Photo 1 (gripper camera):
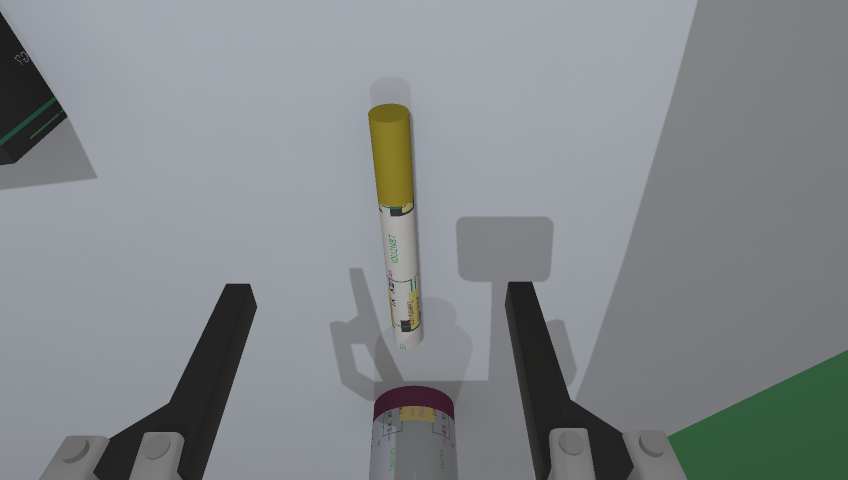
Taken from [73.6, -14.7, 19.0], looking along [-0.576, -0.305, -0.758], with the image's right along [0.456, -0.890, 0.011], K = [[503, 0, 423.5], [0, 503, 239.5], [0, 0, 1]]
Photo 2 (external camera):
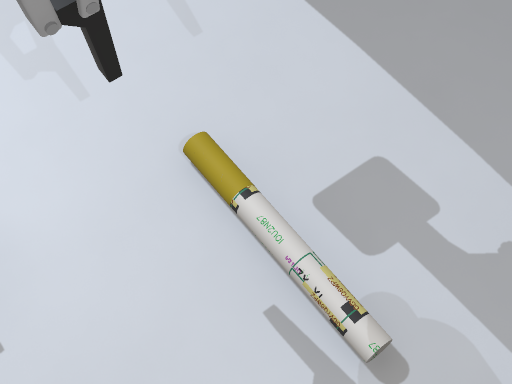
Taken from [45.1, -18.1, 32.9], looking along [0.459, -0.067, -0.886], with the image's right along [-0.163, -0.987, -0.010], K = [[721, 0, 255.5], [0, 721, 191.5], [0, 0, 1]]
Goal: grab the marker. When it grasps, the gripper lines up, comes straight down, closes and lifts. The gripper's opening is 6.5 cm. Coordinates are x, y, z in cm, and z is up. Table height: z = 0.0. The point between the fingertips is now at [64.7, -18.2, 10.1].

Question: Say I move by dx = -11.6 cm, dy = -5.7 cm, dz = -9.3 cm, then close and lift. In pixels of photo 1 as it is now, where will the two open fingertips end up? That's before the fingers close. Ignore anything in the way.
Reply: [340, 331] and [455, 330]

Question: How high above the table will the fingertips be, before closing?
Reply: 0.8 cm

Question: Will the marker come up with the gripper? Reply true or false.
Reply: true
